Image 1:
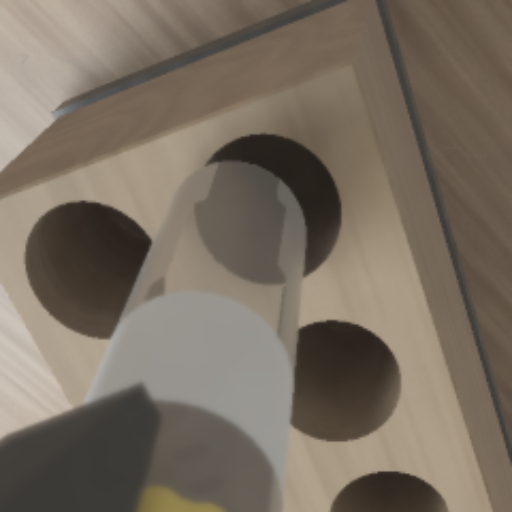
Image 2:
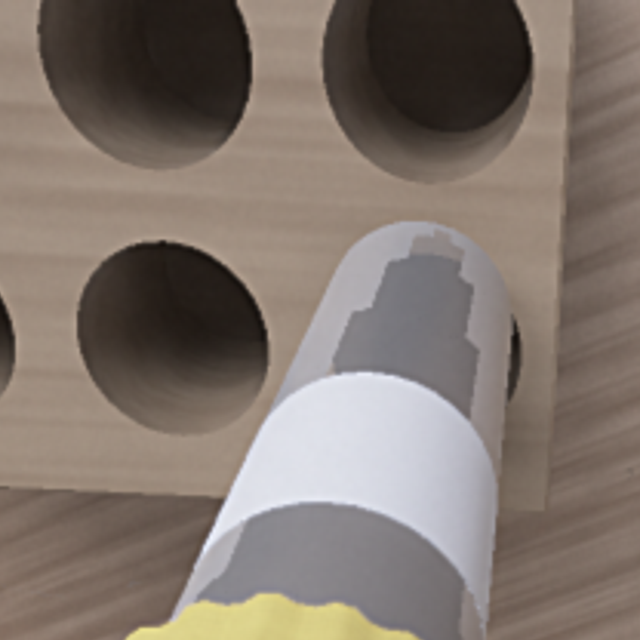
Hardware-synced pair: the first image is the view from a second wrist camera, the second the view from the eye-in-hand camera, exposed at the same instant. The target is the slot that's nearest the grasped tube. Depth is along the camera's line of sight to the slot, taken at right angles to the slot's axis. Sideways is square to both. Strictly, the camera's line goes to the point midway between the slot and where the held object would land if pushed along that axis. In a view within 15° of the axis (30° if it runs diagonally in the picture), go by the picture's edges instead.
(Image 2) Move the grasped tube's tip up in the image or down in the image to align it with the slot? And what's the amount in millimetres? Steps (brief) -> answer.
Tip at (420, 316), slot at (426, 354)
Gap along the axis ≈ 3.7 mm
Pushed straight in, it lands at (422, 311)
Its miss has a component of 43.2 px up in the image
Scale that way ≈ 6.55 px/mm
Offset = 43.2 / 6.55 = 6.6 mm
Answer: Down, 6.6 mm
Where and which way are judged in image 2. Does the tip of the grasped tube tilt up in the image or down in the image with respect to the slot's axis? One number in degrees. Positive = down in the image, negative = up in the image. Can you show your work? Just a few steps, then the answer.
Tip at (420, 316)
50 mm back along its center line: (386, 442)
If it were straight, that would be at (390, 416)
The difference has a component of 26.1 px down in the image
At about 8.07 px/mm, that's 26.1 / 8.07 = 3.2 mm
Its back end leans asin(3.2 / 50) = 4° that way, so its tip points up in the image
Answer: -4
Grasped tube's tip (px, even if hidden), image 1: (236, 233)
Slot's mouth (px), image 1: (267, 212)
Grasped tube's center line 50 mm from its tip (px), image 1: (210, 337)
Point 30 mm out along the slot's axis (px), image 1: (246, 269)
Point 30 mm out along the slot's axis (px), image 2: (411, 411)
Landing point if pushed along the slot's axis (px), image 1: (239, 226)
